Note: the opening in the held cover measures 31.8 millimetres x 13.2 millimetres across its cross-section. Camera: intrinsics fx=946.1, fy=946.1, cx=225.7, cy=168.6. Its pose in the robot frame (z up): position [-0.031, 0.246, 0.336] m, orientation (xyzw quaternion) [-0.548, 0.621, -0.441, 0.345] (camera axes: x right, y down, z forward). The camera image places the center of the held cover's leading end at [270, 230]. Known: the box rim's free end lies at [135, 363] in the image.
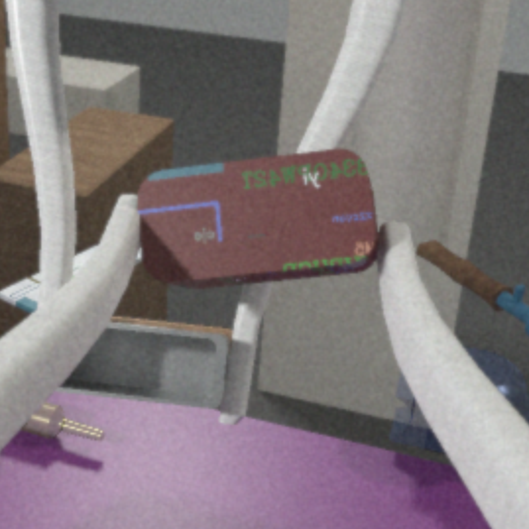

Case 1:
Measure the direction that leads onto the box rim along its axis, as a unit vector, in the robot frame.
[0.84, -0.19, -0.51]

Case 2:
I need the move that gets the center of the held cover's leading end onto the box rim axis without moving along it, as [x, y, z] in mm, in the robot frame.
[-7.4, 23.7, -20.9]

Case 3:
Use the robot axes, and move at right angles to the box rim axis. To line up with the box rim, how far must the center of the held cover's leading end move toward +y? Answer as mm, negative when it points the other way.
24

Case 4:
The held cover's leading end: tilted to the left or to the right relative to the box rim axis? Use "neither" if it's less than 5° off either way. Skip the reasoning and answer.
right

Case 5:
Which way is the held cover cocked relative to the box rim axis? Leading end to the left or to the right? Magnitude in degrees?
right, 10°

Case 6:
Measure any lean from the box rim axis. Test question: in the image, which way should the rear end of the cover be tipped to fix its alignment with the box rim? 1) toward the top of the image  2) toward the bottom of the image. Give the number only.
2

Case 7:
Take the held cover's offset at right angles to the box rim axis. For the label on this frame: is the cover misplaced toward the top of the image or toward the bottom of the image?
Top

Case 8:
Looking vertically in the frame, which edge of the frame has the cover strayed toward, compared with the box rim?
The top edge

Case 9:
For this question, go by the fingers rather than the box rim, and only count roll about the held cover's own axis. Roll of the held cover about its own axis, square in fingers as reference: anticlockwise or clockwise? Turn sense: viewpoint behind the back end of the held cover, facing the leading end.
anticlockwise

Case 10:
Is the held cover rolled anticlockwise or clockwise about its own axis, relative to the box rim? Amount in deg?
anticlockwise, 11°

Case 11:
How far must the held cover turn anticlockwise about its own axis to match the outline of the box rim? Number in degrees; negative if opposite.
-11
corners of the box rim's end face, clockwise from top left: [51, 317], [228, 336], [220, 409], [41, 389]
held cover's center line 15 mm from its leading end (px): [255, 218]
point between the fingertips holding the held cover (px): [261, 225]
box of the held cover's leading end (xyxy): [164, 167, 382, 292]
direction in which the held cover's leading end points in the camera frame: [0.20, 0.19, 0.96]
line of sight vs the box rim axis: 7°

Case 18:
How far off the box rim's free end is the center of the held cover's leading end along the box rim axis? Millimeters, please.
Can't tell exactly from nearly end-on: roughly 0 to 13 mm. A side view would settle it.
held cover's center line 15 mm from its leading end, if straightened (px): [272, 221]
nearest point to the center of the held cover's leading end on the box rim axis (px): [132, 364]
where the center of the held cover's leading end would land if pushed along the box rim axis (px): [269, 231]
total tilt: 10°
